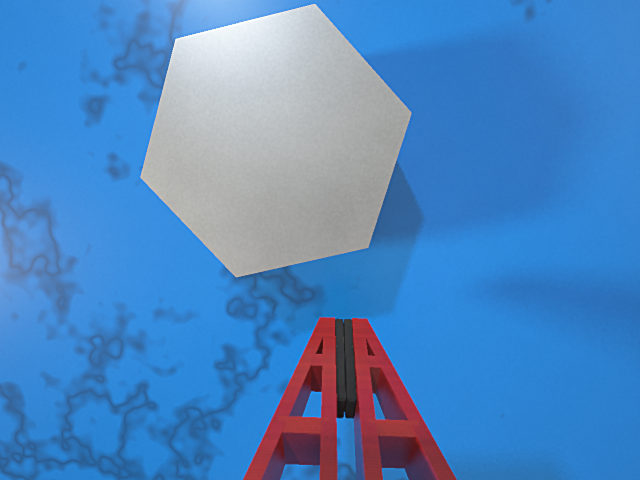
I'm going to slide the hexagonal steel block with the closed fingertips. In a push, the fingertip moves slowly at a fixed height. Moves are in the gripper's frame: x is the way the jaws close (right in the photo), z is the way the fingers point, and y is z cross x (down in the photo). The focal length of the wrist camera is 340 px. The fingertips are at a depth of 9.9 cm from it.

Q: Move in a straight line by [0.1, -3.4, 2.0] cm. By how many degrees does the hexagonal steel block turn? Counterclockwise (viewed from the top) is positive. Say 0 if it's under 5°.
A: 17

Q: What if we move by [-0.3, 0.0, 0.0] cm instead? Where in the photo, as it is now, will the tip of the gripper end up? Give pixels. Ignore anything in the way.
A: [333, 327]

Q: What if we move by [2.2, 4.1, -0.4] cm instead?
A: [398, 414]

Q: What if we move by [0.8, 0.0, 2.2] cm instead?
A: [364, 278]
